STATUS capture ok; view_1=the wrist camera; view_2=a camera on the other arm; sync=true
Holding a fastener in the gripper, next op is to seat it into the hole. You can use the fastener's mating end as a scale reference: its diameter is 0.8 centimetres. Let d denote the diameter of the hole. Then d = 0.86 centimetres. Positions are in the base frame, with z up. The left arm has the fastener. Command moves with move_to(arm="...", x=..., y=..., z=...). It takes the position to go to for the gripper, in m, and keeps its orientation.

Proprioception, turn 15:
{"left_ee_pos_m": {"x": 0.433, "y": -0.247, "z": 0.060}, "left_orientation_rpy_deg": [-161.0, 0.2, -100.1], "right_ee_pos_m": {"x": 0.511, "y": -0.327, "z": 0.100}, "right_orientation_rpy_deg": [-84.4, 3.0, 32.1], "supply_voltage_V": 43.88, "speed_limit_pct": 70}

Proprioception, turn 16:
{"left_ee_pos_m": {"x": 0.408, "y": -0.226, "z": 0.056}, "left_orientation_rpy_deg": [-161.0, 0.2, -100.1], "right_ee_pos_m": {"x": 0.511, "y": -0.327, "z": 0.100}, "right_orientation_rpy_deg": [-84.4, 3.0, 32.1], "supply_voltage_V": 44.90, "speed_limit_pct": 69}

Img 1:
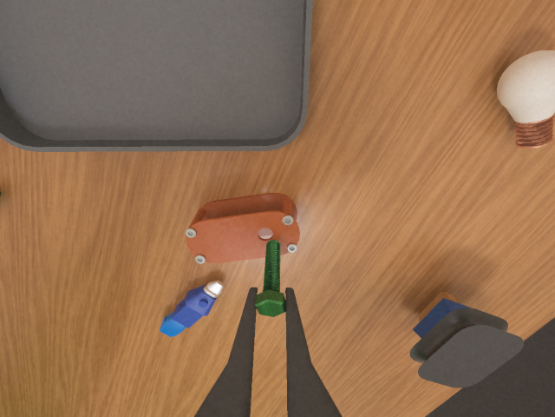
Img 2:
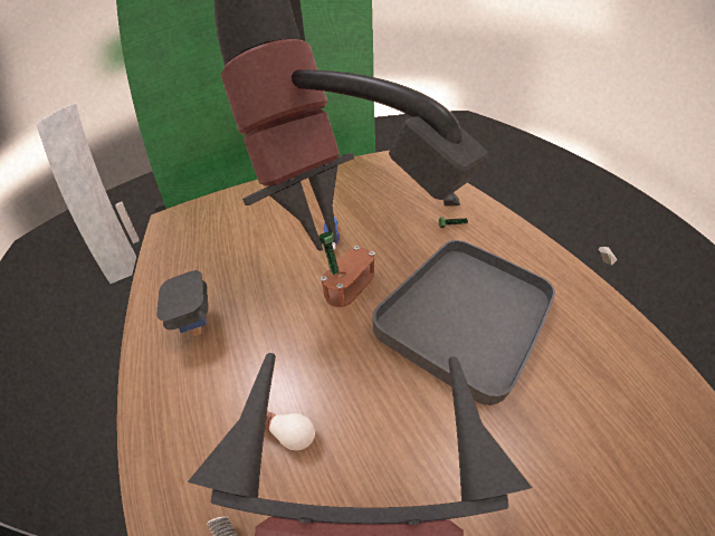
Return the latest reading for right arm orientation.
[-84.4, 3.0, 32.1]
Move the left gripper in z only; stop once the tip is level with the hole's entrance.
move_to(arm="left", x=0.408, y=-0.226, z=0.052)
